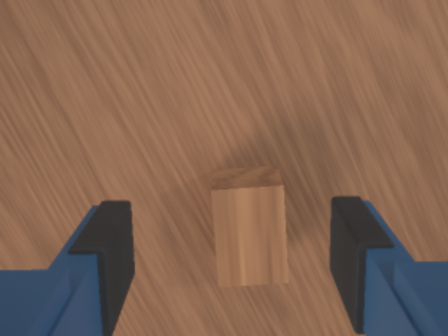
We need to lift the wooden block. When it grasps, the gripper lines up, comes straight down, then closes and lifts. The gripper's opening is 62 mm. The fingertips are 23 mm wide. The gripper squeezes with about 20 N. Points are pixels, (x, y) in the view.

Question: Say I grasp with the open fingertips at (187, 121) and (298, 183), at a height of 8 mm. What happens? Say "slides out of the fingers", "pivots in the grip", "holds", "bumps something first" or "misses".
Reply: slides out of the fingers
